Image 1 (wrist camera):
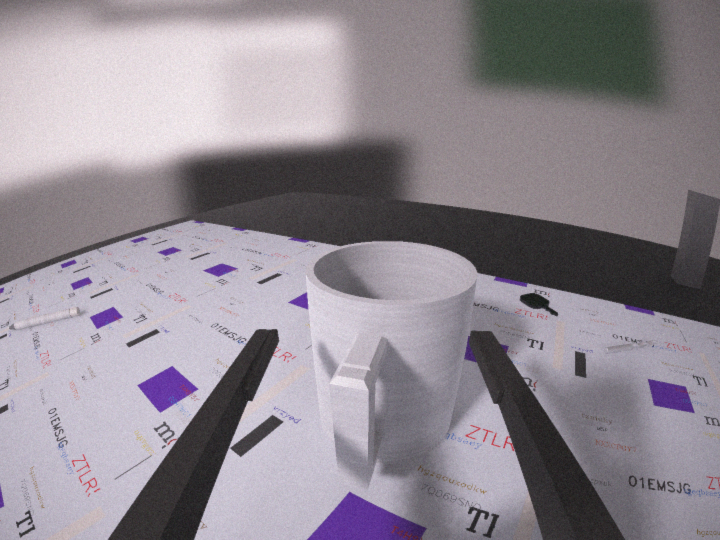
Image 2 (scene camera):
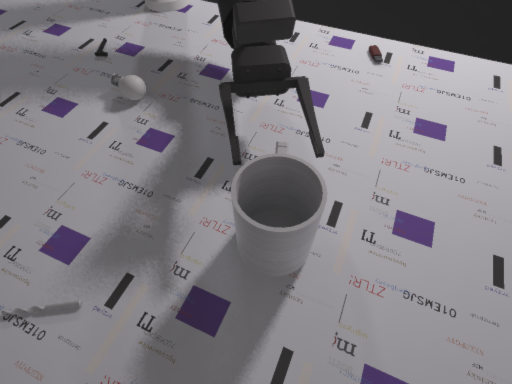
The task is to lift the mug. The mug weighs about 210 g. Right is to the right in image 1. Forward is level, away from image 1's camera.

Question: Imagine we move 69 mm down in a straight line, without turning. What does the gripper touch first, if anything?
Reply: The table
